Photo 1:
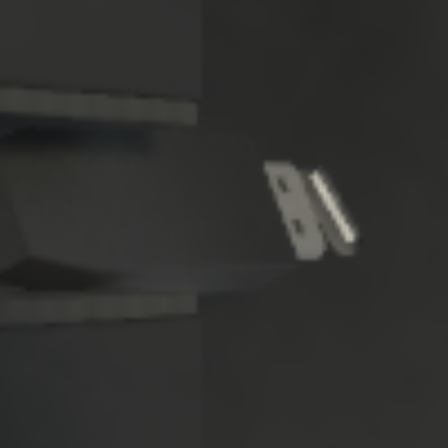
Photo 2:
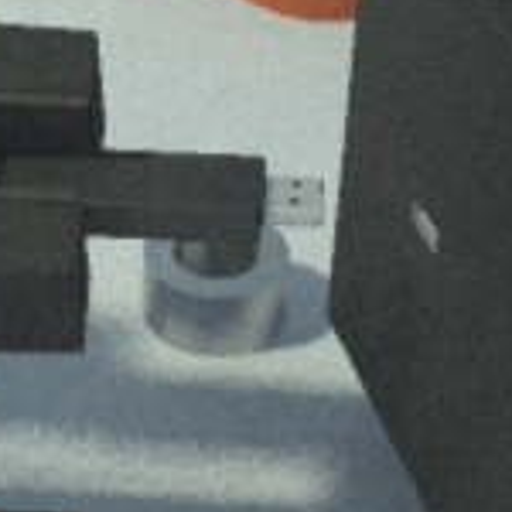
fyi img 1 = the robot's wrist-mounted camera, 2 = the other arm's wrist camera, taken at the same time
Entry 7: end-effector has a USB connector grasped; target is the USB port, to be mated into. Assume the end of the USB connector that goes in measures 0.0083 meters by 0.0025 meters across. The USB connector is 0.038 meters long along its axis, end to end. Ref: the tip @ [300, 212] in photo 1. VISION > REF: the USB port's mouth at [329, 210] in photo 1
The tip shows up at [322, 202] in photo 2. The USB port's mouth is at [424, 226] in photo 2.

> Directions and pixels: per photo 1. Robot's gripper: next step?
Tilt the USB connector's tail end 12° right and 15° down in the image, pivoting on its tip. Shift the USB connector 2 mm left and 4 mm down in the image. Then push it straight in.
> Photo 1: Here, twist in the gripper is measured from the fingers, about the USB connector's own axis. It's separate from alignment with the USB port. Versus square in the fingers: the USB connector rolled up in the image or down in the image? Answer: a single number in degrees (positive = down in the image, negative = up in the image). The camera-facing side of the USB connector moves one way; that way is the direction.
-24
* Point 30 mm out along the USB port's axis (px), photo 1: [183, 327]
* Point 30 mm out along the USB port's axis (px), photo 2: [182, 261]
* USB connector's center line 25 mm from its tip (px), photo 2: [111, 193]
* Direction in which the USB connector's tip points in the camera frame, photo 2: [0.99, 0.06, -0.08]
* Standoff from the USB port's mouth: 12 mm
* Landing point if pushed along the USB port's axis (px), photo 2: [422, 188]
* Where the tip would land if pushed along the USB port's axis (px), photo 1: [354, 169]
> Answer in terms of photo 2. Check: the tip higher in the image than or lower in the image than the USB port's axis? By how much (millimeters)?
Higher, 4 mm
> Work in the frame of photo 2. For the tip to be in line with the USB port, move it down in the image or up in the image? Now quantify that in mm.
Down, 4 mm
